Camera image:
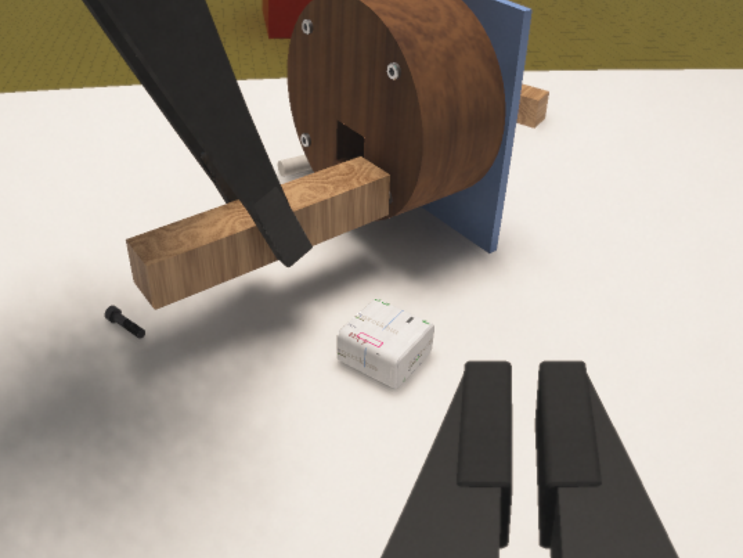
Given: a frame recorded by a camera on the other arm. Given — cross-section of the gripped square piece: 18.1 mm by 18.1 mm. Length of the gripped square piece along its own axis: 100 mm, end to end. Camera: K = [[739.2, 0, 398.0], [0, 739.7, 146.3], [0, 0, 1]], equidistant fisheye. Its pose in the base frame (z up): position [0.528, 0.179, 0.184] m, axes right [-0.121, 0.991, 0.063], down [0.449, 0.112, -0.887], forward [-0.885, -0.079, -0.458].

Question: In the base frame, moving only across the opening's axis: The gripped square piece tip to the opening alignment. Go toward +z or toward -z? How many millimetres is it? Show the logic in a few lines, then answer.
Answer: Move toward the bottom of the picture ≈ -16.9 mm, along [0.40, 0.41, -0.82]
Move further from the camera ≈ 13.7 mm, along [-0.57, -0.59, -0.57]
z: -16.9 × -0.82 + 13.7 × -0.57 = 6.0 mm
Answer: +z, 6.0 mm
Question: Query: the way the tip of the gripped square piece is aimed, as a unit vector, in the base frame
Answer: [-0.73, 0.68, 0.02]
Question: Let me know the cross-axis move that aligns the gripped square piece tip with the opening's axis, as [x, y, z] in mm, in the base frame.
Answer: [-14.6, -15.0, 6.0]
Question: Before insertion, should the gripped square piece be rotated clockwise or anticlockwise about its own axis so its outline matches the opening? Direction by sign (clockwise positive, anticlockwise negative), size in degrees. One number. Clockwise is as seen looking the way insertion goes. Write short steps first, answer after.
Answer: Across its tip, its midline runs from (374, 204) to (375, 165)
Matched to the opening, that would run from (373, 204) to (375, 165)
So it's rolled about 0°
Answer: 0
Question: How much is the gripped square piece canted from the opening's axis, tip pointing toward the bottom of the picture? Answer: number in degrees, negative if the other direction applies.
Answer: -2
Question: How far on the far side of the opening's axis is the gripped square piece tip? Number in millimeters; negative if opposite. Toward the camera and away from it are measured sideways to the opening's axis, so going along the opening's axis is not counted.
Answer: -13.7
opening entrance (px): (349, 149)
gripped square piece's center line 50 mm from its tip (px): (266, 227)
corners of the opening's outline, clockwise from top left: (337, 120), (363, 138), (361, 178), (336, 160)
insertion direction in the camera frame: [0.78, -0.24, 0.58]
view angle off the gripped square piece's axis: 57 degrees
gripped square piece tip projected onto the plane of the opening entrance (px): (379, 183)
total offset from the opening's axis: 21.8 mm
